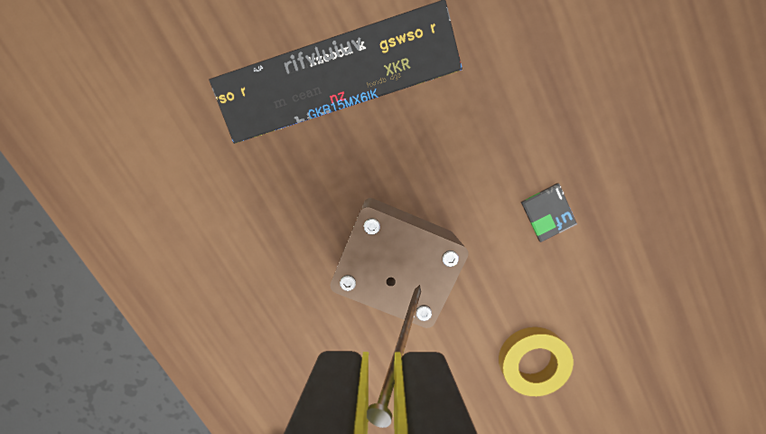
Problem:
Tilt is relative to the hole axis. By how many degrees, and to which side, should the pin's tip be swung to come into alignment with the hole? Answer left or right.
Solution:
17 degrees, left

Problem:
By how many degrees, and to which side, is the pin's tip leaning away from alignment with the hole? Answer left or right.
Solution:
17 degrees, right

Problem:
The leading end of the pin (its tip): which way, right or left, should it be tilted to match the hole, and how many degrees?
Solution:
Left, 17°

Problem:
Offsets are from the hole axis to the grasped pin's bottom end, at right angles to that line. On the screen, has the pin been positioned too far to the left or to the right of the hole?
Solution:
It has been positioned too far to the right.

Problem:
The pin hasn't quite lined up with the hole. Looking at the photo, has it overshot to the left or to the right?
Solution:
It has overshot to the right.

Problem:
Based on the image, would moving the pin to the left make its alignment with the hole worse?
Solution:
No

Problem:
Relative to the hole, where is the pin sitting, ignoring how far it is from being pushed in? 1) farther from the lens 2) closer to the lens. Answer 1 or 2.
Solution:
2

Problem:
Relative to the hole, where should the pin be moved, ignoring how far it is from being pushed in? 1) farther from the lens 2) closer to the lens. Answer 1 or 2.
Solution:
1

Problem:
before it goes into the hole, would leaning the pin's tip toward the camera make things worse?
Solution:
yes
